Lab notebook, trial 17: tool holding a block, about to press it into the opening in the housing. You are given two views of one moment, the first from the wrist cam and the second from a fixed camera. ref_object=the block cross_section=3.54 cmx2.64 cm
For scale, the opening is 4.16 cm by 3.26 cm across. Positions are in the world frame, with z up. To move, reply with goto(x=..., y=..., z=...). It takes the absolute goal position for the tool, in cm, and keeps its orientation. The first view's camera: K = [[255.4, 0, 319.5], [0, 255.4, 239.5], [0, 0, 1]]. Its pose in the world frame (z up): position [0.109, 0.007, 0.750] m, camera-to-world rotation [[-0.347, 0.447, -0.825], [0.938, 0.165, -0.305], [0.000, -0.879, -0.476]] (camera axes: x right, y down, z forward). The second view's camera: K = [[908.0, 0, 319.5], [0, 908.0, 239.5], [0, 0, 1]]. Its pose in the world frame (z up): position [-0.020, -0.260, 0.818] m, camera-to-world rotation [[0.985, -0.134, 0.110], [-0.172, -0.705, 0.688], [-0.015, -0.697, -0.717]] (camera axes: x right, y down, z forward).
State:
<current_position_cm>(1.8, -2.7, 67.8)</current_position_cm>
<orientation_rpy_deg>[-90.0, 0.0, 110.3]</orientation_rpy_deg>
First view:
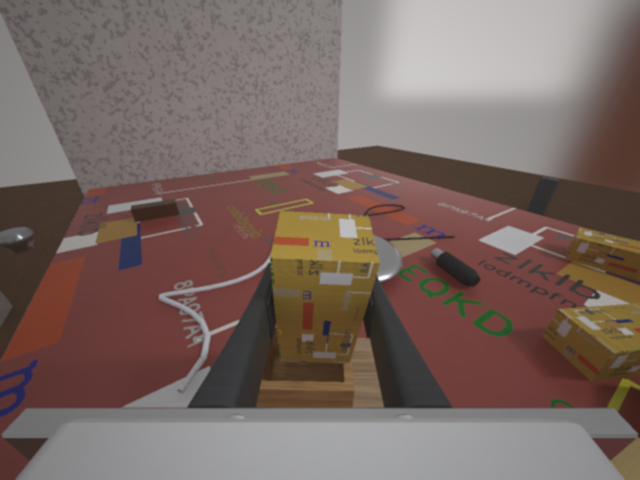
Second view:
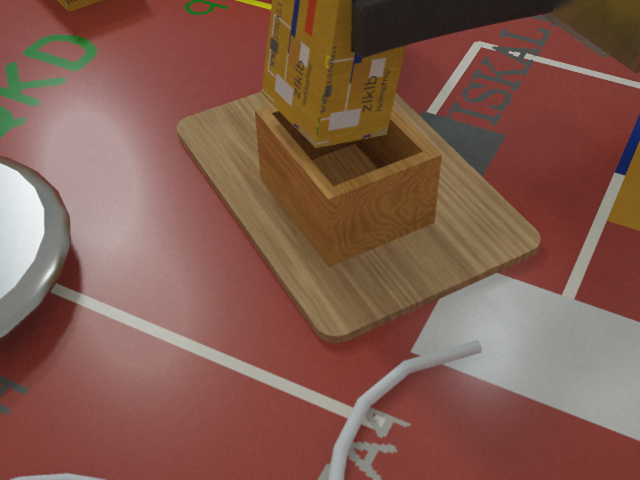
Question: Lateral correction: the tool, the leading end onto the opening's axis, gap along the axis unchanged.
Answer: goto(x=2.5, y=-3.1, z=67.8)
